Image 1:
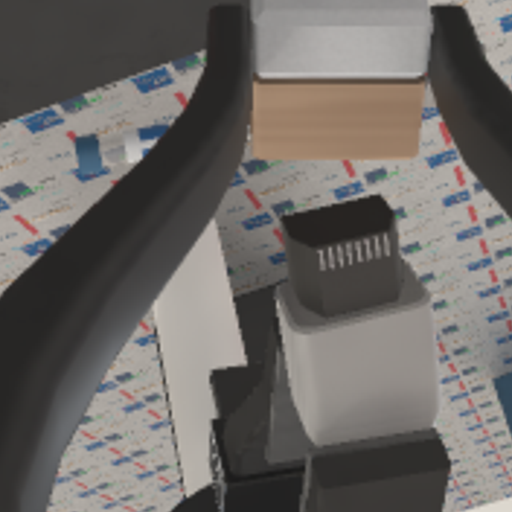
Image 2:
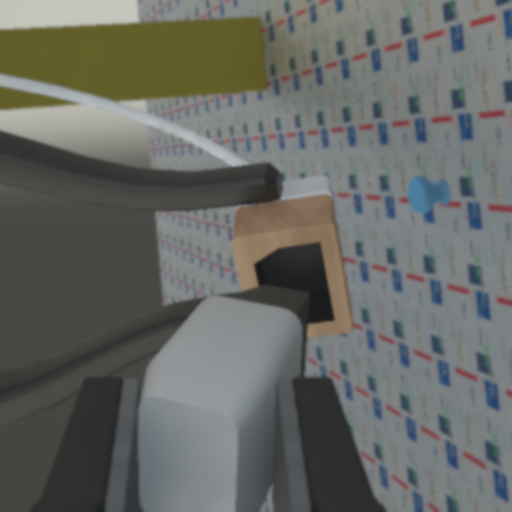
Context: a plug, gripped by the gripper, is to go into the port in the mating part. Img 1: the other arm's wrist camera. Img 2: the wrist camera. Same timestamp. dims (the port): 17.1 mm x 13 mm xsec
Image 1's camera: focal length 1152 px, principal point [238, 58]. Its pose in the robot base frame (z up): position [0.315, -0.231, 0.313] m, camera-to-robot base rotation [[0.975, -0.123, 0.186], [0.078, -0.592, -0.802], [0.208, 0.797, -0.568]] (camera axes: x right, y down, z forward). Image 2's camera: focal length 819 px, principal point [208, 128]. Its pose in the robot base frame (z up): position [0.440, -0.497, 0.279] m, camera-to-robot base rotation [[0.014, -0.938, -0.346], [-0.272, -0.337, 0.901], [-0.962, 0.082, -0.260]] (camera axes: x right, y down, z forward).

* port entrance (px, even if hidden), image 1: [330, 119]
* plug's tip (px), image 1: [340, 221]
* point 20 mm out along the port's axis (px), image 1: [325, 221]
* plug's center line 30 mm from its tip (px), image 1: [364, 385]
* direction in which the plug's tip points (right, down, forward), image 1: [-0.15, -0.93, -0.32]
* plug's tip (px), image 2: [271, 330]
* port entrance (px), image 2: [293, 286]
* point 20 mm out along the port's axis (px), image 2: [295, 350]
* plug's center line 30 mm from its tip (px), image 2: [208, 430]
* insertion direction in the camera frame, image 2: [0.08, -0.34, 0.94]
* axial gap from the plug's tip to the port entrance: 17 mm
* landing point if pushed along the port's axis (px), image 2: [272, 280]
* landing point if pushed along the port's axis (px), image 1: [346, 135]
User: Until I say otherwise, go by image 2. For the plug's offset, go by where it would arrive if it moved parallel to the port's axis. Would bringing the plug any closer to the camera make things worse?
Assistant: Yes
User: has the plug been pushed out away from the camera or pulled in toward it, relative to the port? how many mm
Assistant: pulled in toward the camera, 1 mm
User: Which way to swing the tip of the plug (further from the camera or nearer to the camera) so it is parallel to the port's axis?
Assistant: nearer
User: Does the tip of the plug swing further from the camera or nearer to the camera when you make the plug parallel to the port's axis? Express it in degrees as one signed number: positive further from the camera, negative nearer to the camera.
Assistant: -6
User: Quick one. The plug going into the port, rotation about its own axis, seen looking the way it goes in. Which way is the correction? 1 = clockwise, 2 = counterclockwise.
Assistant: 2
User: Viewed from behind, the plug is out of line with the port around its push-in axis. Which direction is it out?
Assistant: Clockwise
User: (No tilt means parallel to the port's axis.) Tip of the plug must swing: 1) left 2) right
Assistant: 1
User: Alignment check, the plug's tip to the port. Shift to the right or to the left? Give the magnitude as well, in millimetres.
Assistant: right, 4 mm
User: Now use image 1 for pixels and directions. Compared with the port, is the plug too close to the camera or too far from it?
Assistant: Too close
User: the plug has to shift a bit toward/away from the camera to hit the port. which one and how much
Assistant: away, 3 mm
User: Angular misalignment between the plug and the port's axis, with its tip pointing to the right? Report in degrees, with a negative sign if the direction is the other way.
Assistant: -10
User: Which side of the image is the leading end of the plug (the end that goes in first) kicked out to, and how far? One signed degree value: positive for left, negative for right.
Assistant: 10°
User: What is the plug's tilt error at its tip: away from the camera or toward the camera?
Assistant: The tip is off by 13° away from the camera.
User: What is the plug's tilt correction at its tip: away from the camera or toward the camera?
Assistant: The tip needs 13° toward the camera.
